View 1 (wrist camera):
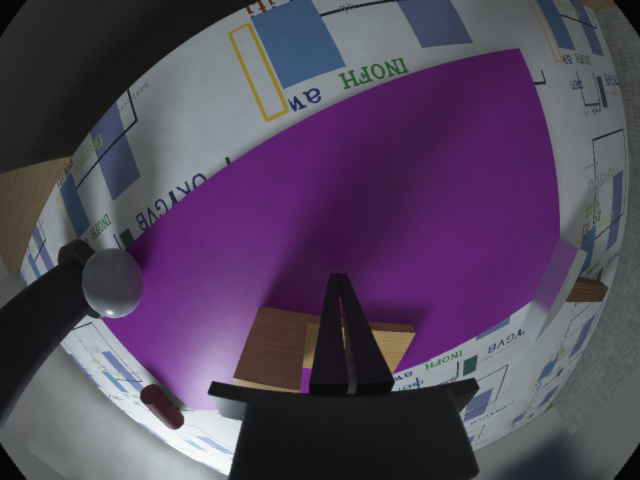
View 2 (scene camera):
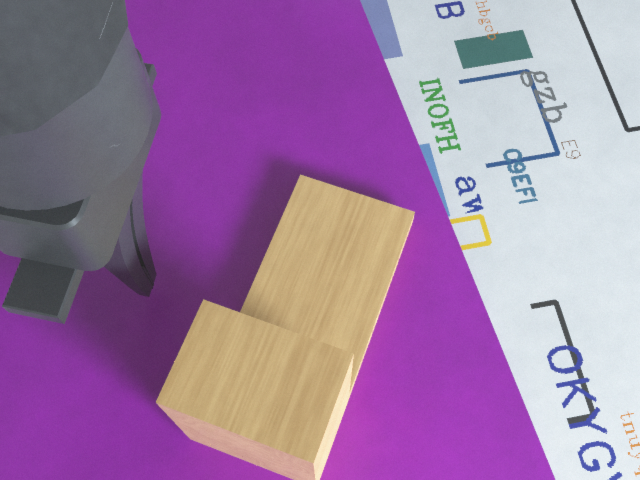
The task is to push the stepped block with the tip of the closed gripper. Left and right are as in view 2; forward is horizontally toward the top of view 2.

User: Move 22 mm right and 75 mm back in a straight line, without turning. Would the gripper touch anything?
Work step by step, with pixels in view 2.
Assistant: Path of the gripper's tip: (148, 285) to (187, 472)
Height above the table: 7 mm to 7 mm
After 55 mm, a finger hits the stepped block at (156, 402).
Answer: Yes
